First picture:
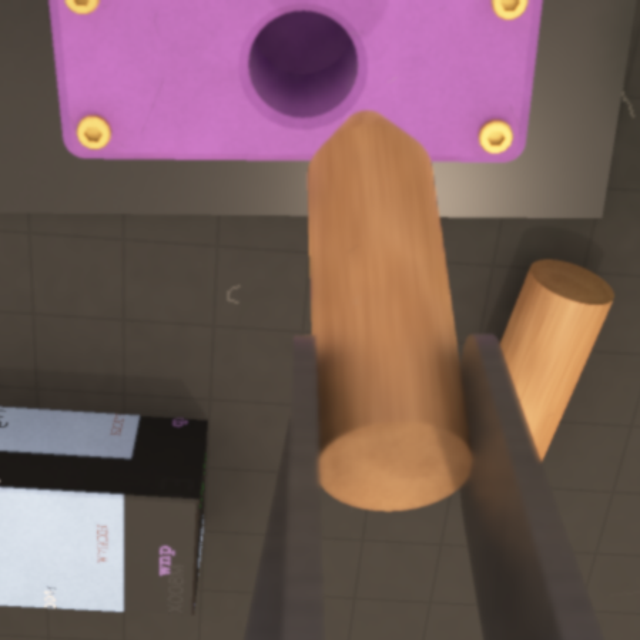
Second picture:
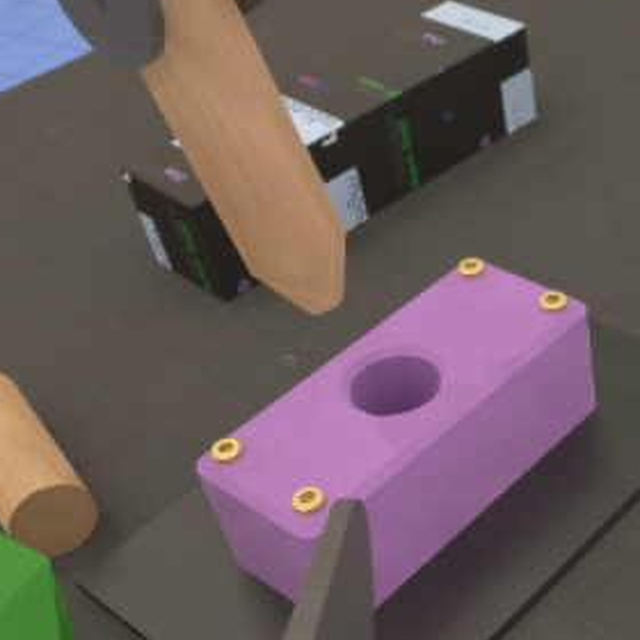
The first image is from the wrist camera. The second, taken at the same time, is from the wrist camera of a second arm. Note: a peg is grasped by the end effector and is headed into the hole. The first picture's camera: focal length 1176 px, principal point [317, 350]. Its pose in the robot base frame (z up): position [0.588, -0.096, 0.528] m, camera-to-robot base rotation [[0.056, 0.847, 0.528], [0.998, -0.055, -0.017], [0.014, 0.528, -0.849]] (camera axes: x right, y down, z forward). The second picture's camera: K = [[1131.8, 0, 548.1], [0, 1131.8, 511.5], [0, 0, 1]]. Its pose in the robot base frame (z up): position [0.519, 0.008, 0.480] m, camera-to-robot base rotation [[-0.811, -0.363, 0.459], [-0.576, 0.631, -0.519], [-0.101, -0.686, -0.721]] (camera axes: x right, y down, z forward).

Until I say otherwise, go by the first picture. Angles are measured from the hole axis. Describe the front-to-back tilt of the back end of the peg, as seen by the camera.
Leaning away from the camera
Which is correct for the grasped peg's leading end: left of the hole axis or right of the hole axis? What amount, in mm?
Right, 8.6 mm
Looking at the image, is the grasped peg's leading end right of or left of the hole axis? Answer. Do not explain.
Right
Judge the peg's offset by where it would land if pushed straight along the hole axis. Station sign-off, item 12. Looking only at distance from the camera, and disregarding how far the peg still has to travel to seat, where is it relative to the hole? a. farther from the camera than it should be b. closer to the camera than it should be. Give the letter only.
a
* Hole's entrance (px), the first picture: [303, 68]
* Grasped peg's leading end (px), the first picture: [365, 127]
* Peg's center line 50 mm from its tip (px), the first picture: [389, 409]
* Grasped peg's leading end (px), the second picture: [326, 304]
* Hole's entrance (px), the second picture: [393, 379]
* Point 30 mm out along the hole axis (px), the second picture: [357, 240]
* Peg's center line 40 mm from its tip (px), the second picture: [205, 71]
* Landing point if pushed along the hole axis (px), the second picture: [355, 403]
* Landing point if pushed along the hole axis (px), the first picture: [358, 76]
